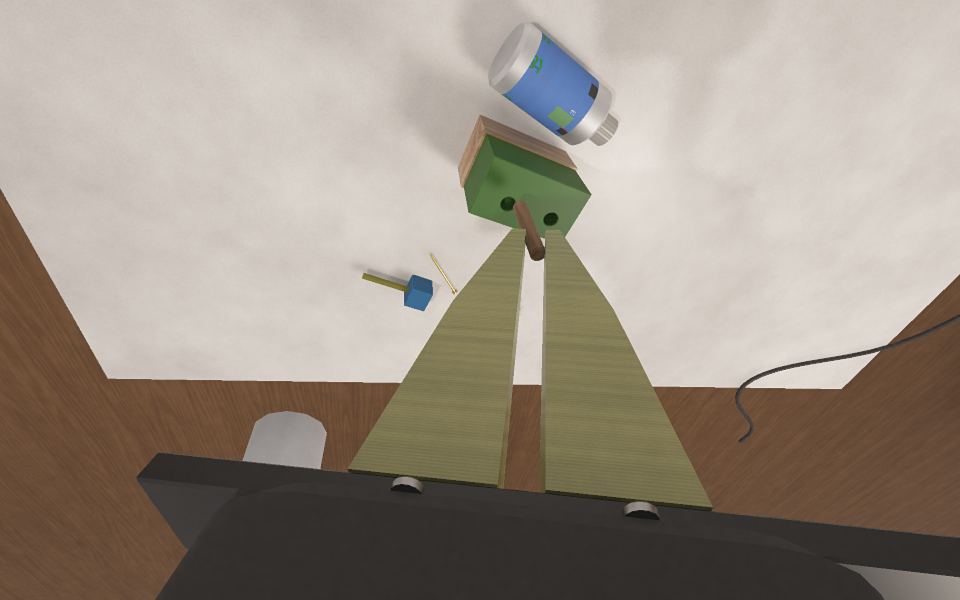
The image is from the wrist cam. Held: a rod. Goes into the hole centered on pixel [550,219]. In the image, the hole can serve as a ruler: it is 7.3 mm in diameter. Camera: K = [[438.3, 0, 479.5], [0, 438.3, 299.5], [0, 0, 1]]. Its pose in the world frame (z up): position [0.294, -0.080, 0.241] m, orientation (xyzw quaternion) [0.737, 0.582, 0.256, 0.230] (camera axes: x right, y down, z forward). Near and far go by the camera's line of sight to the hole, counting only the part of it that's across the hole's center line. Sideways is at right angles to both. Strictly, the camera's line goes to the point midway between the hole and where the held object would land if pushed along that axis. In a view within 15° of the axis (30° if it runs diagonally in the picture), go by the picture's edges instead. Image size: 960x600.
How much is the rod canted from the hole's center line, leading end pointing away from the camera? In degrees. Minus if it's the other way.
0
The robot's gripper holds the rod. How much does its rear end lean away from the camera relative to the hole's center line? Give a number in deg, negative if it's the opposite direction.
0
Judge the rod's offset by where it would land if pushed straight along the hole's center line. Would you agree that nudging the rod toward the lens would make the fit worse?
Yes
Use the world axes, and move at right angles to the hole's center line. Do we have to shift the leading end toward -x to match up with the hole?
no
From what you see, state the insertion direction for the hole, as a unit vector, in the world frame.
[0.00, 0.00, -1.00]
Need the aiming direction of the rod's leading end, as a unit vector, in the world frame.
[0.00, 0.00, -1.00]
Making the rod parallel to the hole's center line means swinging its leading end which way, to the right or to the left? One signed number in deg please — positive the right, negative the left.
0
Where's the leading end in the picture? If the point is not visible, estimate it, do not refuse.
(519, 206)
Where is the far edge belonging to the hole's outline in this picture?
(553, 225)
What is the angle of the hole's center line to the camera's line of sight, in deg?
33 degrees
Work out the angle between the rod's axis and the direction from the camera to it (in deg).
30 degrees
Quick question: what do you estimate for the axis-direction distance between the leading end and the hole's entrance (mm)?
11.8 mm
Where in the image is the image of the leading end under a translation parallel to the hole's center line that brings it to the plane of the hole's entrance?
(515, 194)
